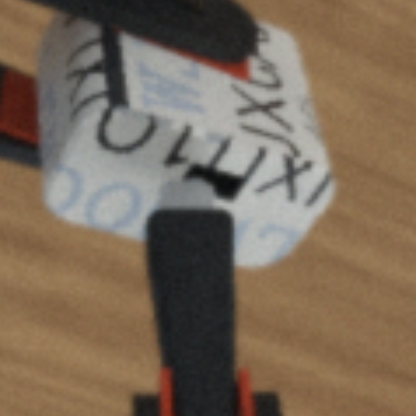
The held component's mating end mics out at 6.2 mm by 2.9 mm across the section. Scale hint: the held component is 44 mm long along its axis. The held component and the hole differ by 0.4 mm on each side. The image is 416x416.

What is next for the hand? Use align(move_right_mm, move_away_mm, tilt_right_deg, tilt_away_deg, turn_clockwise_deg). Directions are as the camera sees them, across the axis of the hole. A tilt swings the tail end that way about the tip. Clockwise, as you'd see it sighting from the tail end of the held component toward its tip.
align(3.3, 2.0, 3, 9, 25)
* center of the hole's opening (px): [212, 182]
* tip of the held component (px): [184, 185]
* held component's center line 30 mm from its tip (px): [199, 367]
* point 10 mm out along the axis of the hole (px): [224, 245]
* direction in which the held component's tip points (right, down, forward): [-0.02, -0.64, 0.77]
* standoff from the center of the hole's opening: 1.6 mm
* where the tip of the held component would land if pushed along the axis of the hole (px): [183, 175]
